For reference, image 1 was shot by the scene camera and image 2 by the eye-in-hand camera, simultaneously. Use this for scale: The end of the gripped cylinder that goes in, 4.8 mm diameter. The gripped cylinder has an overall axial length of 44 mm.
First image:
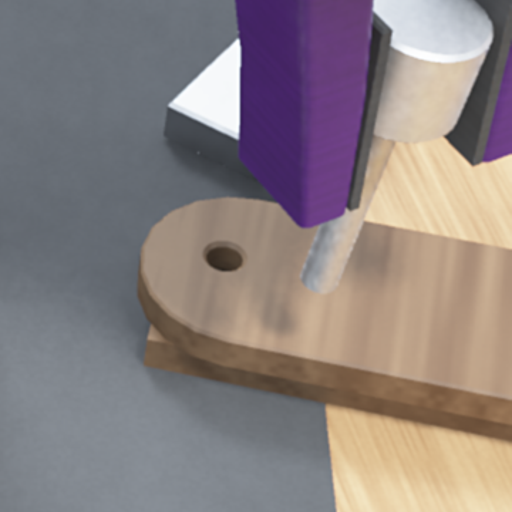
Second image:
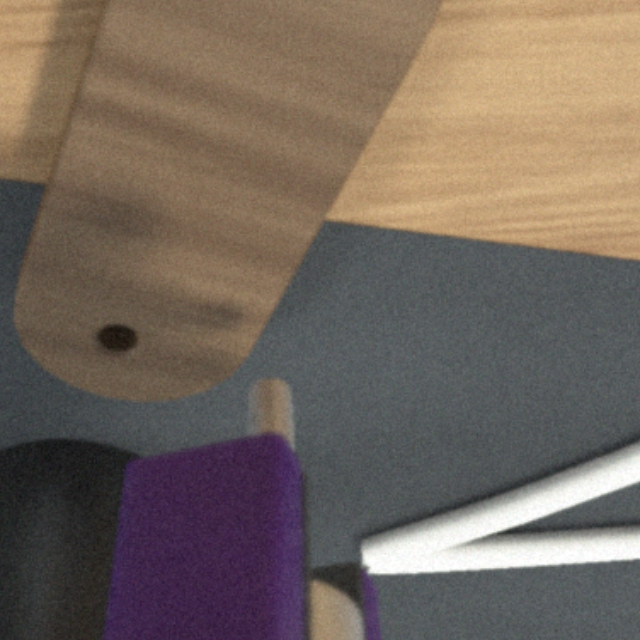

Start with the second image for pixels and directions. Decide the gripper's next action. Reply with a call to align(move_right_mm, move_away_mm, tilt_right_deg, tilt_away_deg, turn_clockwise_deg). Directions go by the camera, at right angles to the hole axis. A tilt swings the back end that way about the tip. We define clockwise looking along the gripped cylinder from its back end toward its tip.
align(-17.8, 8.1, -1, 7, 0)
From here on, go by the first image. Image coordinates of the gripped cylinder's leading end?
(318, 279)
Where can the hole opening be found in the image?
(225, 256)
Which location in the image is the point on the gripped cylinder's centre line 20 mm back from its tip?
(364, 165)
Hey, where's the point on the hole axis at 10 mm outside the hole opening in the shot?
(234, 202)
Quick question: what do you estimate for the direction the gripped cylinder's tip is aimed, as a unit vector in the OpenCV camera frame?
[-0.16, 0.69, 0.70]
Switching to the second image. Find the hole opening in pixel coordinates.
(118, 341)
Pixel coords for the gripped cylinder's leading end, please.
(270, 394)
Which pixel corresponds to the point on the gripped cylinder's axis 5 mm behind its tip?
(271, 427)
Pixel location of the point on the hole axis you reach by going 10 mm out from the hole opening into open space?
(110, 406)
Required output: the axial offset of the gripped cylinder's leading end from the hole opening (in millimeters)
13.2
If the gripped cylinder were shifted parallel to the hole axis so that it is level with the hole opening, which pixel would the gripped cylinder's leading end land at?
(271, 305)
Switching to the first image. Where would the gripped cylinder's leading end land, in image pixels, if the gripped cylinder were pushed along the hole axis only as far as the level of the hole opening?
(302, 351)
